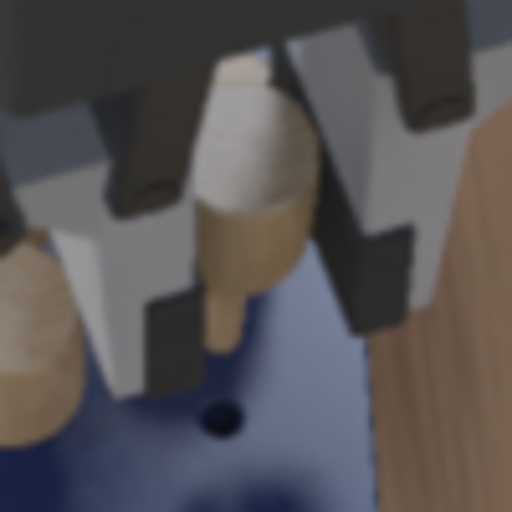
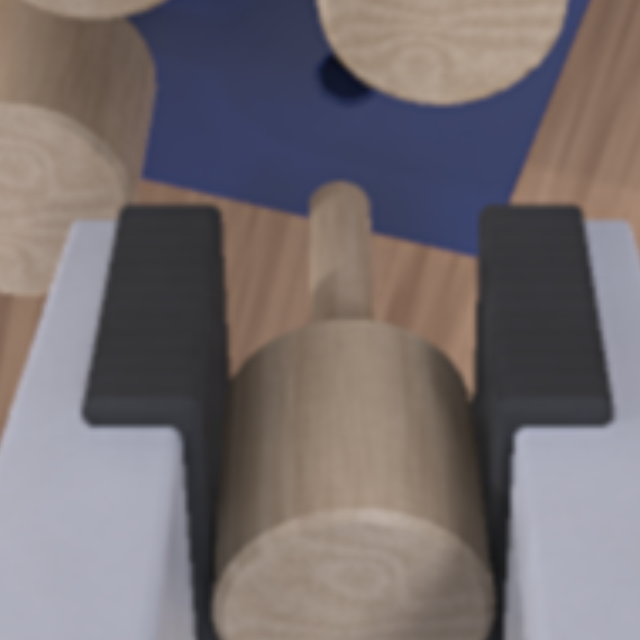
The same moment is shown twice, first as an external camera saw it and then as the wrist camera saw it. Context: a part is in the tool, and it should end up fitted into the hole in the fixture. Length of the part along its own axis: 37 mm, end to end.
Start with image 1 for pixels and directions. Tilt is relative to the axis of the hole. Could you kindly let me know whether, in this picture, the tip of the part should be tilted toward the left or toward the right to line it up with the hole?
The tip should be tilted toward the right.
